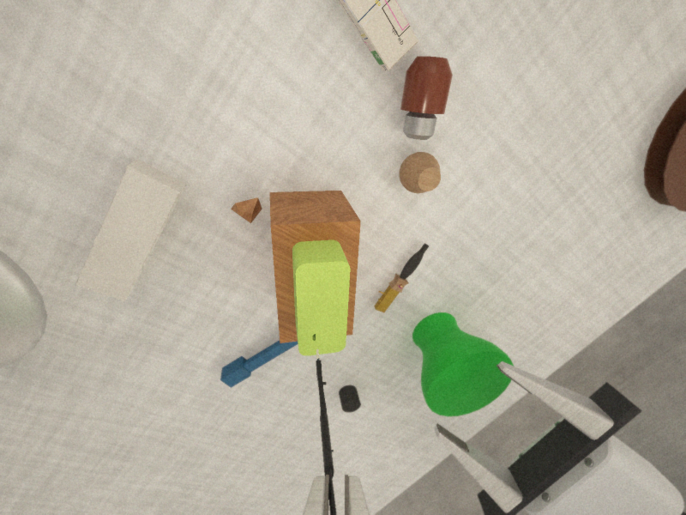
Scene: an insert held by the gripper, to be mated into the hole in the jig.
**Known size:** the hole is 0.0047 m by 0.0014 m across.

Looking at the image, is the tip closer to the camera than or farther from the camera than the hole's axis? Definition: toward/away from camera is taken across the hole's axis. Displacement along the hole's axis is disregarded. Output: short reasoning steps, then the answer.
Tip at [317, 352], hole at [314, 337]
Gap along the axis ≈ 12.1 mm
Pushed straight in, it lands at [314, 335]
Its miss has a component of 2.4 px closer to the camera
Scale that way ≈ 1.44 px/mm
Offset = 2.4 / 1.44 = 1.7 mm
Answer: Closer

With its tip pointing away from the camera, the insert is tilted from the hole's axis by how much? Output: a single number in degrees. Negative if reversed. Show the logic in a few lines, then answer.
If it were straight, the insert would be seen about 47° from end-on
It's seen about 36° from end-on
Its rear end leans 47 - 36 = 11° closer to the camera, so its tip points farther from the camera
Answer: 11

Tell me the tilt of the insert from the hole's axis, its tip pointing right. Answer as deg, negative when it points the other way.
3
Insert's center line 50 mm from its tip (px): [326, 442]
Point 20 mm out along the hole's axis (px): [319, 367]
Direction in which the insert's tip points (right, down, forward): [-0.13, -0.32, 0.94]
